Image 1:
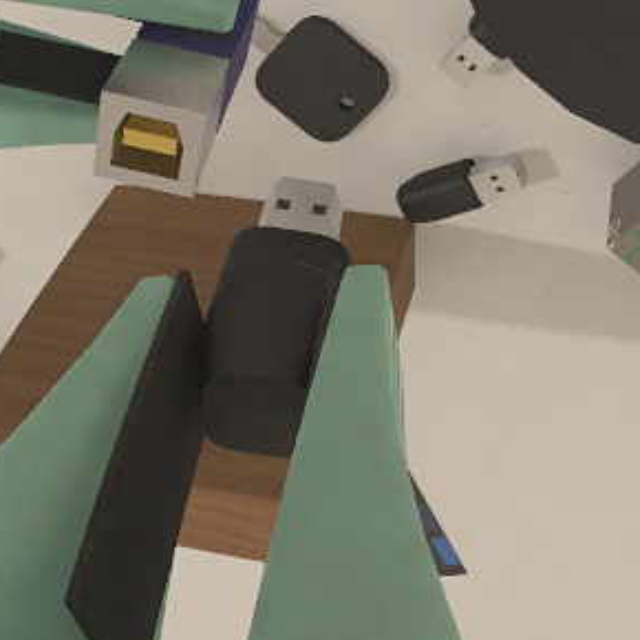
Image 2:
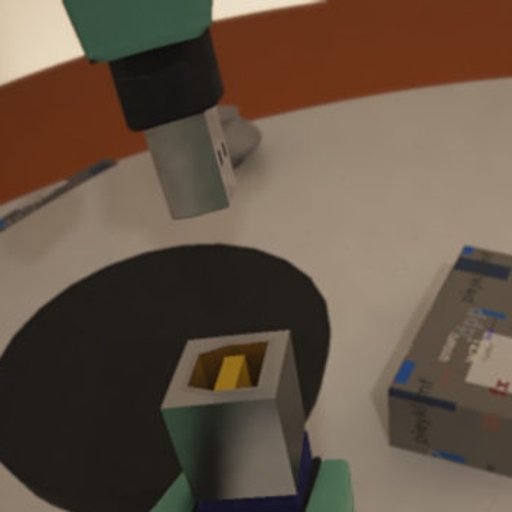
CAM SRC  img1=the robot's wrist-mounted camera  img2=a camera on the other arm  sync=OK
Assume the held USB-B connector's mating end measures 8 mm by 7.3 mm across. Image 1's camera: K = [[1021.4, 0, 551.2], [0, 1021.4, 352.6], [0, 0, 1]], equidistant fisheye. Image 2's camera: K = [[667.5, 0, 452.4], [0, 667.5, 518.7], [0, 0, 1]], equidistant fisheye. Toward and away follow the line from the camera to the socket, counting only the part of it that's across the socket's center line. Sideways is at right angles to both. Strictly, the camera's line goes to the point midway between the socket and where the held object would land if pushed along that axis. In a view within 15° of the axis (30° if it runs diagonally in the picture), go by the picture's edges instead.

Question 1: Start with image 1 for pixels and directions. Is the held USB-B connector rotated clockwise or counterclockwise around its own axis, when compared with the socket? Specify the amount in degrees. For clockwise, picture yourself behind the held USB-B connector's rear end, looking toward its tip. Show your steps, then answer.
Across its tip, its midline runs from (265, 203) to (342, 215)
Matched to the socket, that would run from (266, 200) to (341, 218)
So it's rolled about 6° counterclockwise
So: Counterclockwise, 6°
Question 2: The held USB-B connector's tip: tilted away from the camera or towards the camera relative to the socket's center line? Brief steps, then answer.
Tip at (304, 209)
30 mm back along its center line: (261, 401)
If it were straight, that would be at (258, 427)
The difference has a component of 24.6 px towards the camera
At about 8.4 px/mm, that's 24.6 / 8.4 = 2.9 mm
Its rear end leans asin(2.9 / 30) = 6° that way, so its tip points away from the camera
So: Away
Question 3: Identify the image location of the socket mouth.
(147, 145)
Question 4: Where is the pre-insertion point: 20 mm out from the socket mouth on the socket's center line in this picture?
(98, 255)
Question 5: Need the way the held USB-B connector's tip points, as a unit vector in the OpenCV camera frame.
[-0.08, -0.62, 0.78]
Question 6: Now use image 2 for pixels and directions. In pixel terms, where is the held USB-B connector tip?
(204, 204)
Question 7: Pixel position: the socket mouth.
(227, 366)
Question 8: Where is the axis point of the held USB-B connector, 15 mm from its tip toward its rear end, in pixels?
(171, 88)
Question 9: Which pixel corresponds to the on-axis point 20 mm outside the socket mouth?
(187, 184)
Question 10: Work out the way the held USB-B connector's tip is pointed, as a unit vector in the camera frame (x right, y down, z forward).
[0.10, 0.66, 0.74]
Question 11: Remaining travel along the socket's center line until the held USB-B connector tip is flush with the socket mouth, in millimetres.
11.3 mm
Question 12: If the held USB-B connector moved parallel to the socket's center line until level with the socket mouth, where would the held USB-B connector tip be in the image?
(221, 285)
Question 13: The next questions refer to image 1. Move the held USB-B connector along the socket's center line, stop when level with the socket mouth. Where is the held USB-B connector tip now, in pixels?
(317, 150)
